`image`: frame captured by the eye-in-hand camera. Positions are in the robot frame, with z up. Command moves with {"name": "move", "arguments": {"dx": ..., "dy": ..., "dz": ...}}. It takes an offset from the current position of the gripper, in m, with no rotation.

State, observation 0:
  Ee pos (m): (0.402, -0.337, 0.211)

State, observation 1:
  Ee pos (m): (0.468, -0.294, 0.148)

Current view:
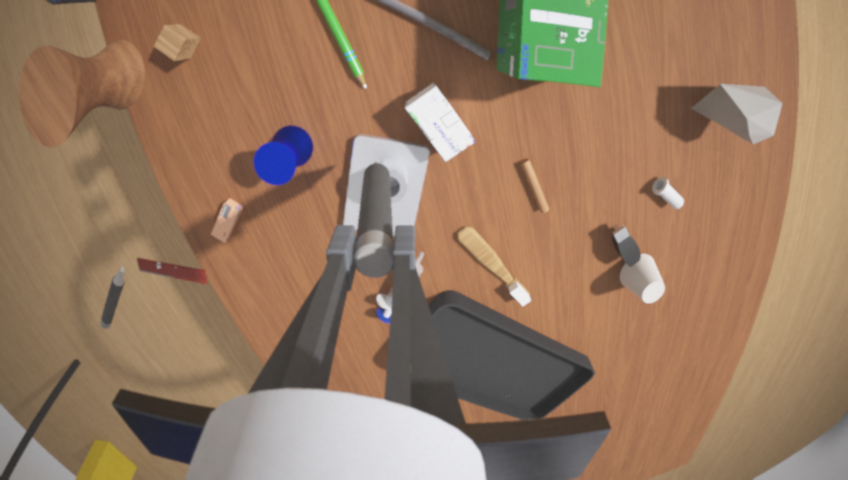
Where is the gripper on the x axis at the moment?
0.468 m
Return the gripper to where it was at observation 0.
{"name": "move", "arguments": {"dx": -0.066, "dy": -0.043, "dz": 0.063}}
